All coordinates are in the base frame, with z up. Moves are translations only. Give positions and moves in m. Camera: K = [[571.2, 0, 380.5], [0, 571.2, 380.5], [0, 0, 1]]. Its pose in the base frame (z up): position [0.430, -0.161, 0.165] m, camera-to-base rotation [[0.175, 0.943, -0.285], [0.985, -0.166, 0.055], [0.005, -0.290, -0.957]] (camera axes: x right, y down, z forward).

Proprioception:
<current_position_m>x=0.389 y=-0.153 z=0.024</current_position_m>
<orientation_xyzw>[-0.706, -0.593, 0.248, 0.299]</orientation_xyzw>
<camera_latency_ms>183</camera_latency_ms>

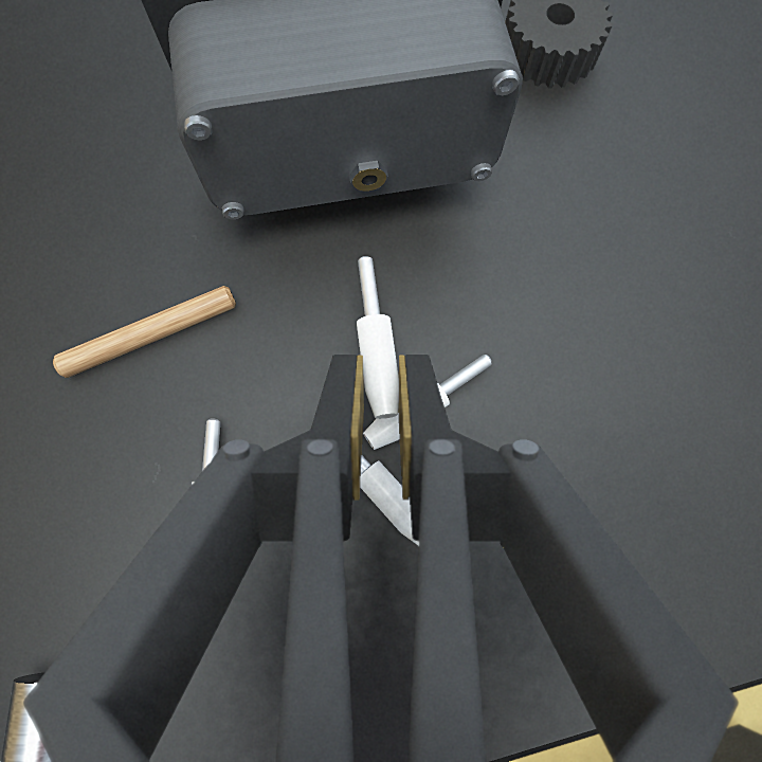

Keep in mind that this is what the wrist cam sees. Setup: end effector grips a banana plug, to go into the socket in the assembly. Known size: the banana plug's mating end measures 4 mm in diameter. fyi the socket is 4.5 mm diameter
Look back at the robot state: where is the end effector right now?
x=0.389 y=-0.153 z=0.024

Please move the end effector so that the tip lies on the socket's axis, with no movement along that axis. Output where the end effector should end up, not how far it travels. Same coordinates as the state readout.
x=0.389 y=-0.148 z=0.025
